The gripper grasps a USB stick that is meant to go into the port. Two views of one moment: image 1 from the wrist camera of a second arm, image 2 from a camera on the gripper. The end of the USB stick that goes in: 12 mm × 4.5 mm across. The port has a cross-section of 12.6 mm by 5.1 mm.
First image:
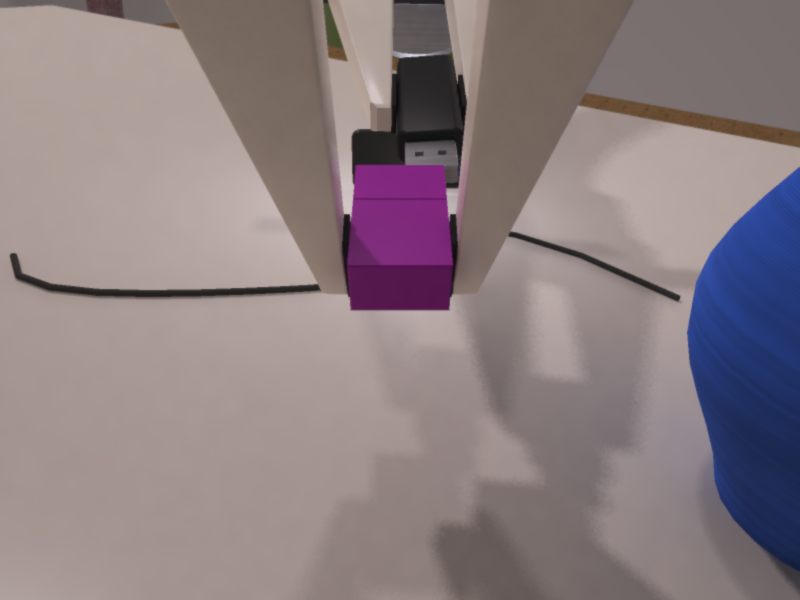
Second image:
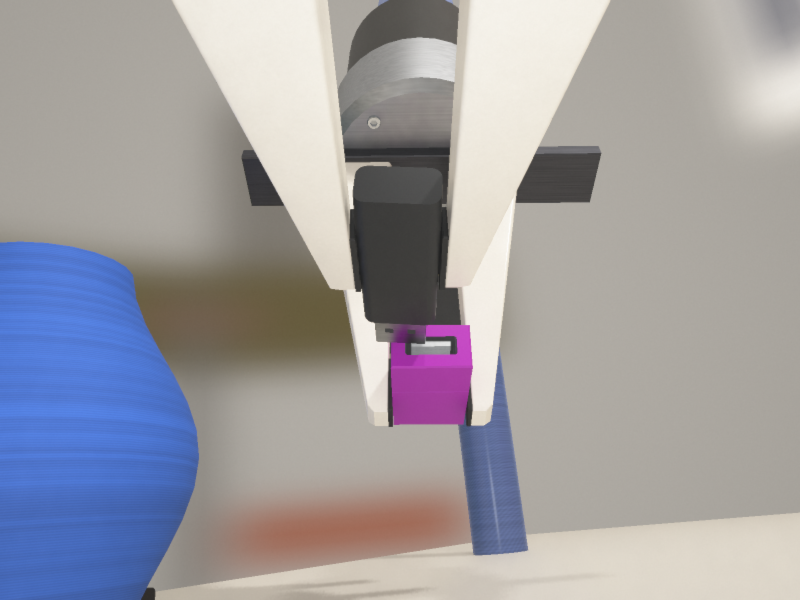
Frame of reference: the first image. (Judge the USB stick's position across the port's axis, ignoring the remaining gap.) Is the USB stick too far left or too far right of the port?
right

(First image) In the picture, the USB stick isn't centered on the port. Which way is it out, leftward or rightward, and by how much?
Rightward, 7.3 mm

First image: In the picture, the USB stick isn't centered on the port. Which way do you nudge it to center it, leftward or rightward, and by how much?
Leftward, 7.3 mm

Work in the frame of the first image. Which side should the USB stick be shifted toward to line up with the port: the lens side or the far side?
the far side

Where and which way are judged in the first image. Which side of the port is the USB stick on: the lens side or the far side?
the lens side

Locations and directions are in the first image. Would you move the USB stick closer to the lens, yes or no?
No
